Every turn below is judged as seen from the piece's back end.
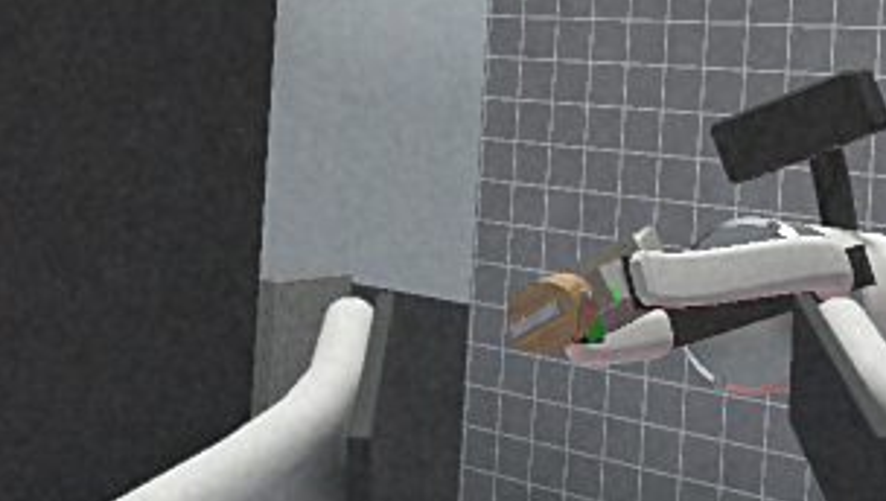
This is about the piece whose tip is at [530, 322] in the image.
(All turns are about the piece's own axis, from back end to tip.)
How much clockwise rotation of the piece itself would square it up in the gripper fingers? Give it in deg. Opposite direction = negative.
-8
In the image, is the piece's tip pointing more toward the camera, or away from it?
toward
